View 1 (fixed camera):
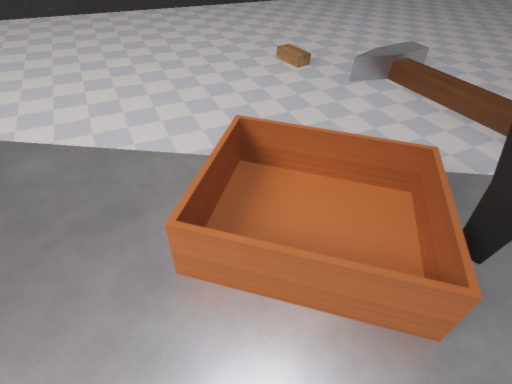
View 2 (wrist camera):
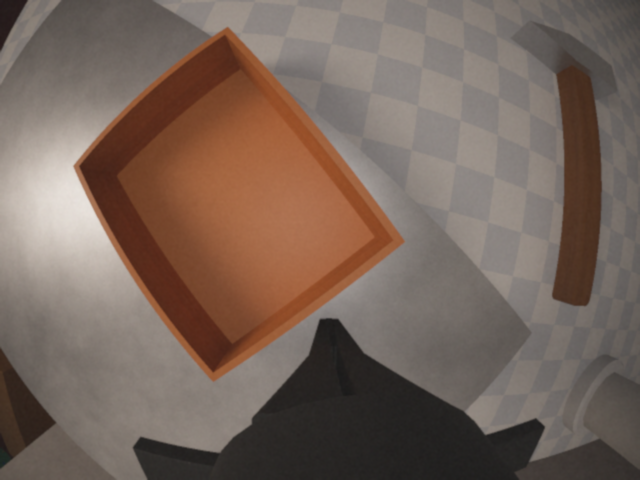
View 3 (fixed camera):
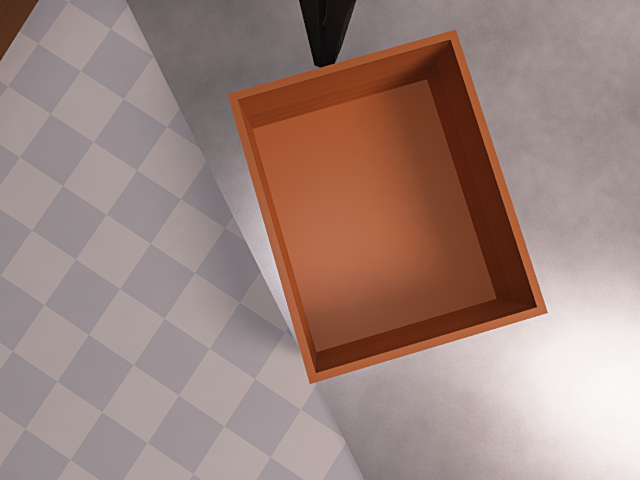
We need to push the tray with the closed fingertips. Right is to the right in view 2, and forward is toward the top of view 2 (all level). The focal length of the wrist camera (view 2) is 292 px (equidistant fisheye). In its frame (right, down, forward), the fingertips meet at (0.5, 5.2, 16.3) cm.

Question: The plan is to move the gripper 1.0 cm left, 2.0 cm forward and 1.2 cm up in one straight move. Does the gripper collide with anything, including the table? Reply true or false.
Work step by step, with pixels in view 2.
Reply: Path of the gripper's tip: (328, 330) to (310, 302)
Height above the table: 0.8 cm to 2.0 cm
After 1.3 cm, a finger hits the tray at (304, 317).
Answer: true
